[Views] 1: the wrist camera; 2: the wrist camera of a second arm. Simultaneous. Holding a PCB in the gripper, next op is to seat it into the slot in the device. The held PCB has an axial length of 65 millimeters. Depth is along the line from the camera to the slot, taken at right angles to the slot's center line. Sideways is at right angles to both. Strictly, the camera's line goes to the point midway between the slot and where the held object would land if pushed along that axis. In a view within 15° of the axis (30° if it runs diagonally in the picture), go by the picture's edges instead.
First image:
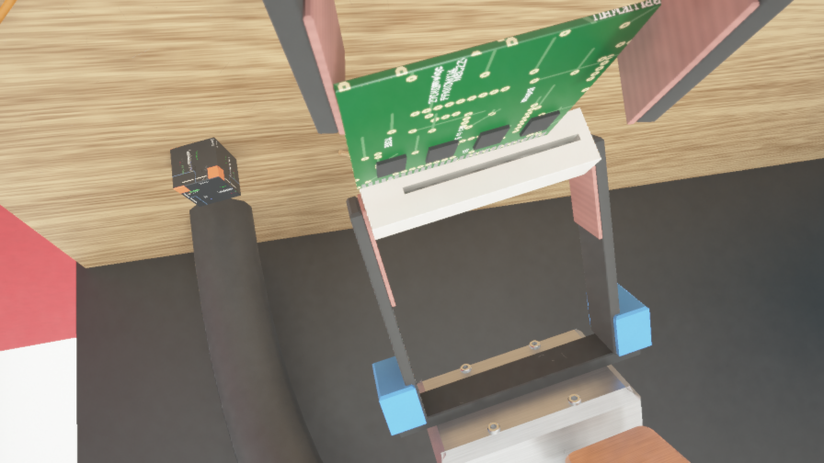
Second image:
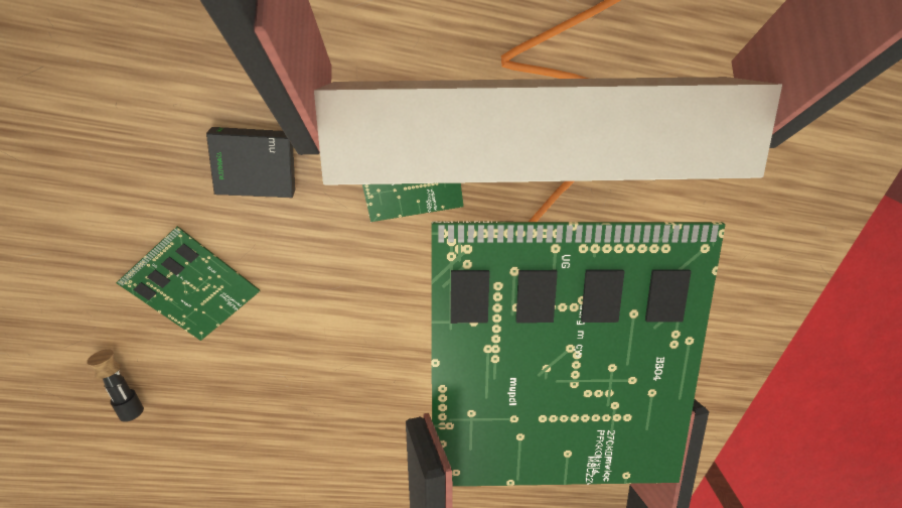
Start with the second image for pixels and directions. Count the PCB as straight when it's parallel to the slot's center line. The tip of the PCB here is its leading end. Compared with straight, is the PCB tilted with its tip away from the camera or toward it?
It's tilted with its tip away from the camera.

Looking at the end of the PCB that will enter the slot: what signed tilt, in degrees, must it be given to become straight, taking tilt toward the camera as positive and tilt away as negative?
2.9°

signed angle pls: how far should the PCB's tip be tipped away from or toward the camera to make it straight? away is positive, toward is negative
-2.9°

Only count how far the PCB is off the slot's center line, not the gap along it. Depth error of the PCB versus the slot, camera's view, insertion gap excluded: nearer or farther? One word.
farther

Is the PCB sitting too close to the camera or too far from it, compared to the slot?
Too far

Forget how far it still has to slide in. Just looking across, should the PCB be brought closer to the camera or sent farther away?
closer

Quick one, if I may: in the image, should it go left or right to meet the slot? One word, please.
left
